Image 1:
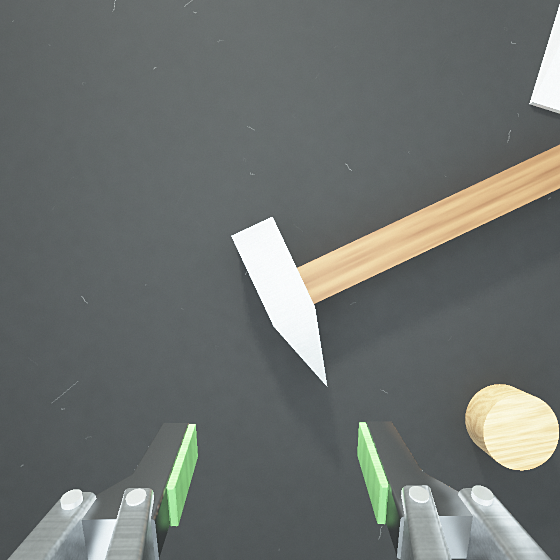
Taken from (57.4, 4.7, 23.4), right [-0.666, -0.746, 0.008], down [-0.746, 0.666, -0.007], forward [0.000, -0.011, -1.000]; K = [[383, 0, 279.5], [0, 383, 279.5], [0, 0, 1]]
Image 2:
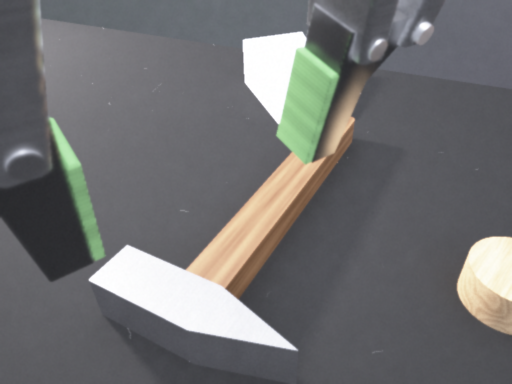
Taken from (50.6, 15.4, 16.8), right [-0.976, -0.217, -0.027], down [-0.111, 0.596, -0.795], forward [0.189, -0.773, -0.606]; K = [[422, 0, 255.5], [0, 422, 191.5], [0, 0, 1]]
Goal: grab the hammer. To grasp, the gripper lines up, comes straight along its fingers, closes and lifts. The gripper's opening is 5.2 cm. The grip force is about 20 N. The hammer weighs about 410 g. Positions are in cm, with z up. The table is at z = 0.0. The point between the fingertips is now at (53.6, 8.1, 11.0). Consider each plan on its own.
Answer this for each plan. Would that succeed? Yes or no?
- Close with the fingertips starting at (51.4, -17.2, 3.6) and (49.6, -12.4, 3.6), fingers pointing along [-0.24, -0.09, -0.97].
No
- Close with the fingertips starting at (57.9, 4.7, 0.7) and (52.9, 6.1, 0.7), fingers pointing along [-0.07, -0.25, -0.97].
No
